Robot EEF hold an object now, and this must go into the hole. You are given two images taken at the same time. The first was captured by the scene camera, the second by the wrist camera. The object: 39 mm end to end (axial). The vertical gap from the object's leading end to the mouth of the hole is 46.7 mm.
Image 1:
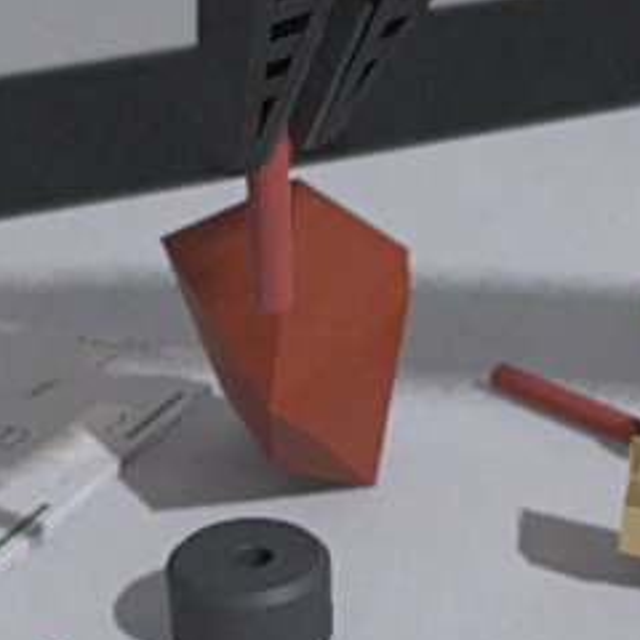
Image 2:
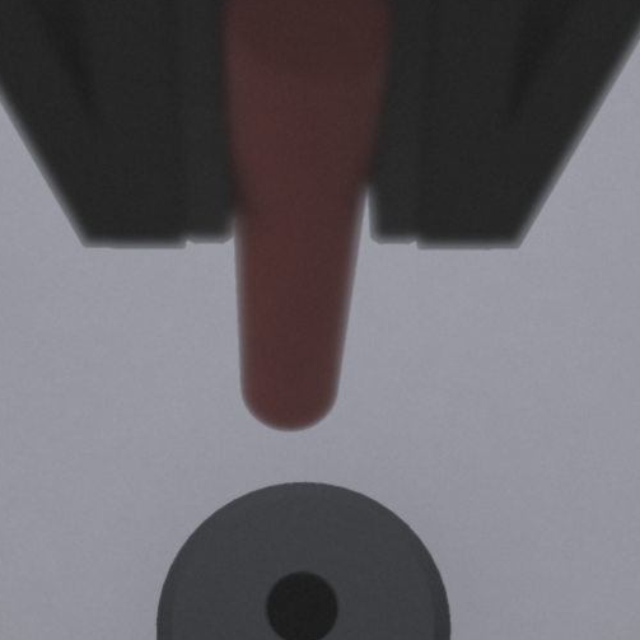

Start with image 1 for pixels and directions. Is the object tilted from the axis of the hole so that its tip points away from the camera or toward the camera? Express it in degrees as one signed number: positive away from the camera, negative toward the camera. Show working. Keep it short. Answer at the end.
If it were straight, the object would be seen about 68° from end-on
It's seen about 64° from end-on
Its back end leans 68 - 64 = 4° toward the camera, so its tip points away from the camera
Answer: 4
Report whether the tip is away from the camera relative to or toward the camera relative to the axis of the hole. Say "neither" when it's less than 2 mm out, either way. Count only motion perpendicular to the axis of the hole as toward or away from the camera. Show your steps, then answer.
Tip at [272, 305], hole at [253, 556]
Gap along the axis ≈ 46.7 mm
Pushed straight in, it lands at [285, 572]
Its miss has a component of 18.1 px toward the camera
Scale that way ≈ 3.17 px/mm
Offset = 18.1 / 3.17 = 5.7 mm
Answer: Toward
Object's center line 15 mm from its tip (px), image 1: [268, 209]
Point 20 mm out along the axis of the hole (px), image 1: [246, 450]
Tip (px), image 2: [289, 387]
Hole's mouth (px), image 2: [302, 608]
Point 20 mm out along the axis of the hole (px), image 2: [297, 575]
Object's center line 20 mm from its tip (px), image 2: [296, 246]
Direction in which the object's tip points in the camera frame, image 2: [-0.03, 0.31, 0.95]
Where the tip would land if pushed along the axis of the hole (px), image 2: [304, 527]
